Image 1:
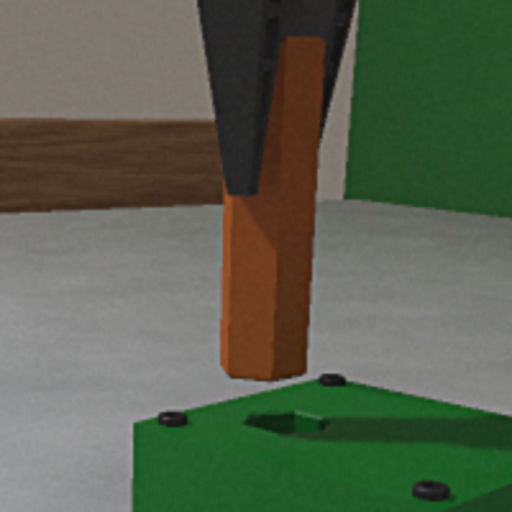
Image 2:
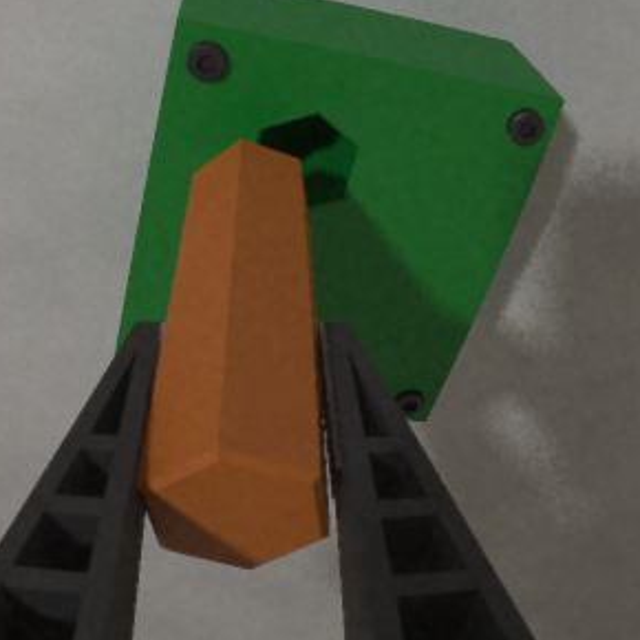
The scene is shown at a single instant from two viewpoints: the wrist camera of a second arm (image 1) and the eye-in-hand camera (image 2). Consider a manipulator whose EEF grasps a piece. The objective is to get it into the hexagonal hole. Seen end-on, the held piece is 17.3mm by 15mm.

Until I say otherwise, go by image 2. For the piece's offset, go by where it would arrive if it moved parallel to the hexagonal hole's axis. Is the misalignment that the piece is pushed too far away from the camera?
No
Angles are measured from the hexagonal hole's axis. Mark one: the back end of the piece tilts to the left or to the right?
left
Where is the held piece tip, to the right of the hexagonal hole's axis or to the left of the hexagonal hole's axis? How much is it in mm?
8.0 mm left
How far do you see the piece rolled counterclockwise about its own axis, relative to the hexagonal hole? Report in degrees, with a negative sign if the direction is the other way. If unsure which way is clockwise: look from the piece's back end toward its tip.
+22
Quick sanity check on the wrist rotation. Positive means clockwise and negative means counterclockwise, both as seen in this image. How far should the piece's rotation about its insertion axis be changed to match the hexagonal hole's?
22°
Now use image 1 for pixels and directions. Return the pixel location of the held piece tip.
(262, 372)
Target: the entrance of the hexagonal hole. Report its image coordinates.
(287, 421)
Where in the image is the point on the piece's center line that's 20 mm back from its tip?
(266, 263)
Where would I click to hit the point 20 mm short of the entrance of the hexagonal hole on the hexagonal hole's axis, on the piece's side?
(293, 319)
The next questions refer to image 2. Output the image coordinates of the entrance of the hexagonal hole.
(304, 166)
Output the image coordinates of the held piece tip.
(251, 191)
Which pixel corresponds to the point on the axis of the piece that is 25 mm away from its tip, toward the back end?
(246, 296)
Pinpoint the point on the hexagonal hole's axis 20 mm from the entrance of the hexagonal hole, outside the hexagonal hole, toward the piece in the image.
(313, 235)
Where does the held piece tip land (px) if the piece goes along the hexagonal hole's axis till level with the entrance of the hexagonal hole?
(251, 156)
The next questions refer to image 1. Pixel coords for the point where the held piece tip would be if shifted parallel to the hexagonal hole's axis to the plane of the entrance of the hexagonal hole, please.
(259, 429)
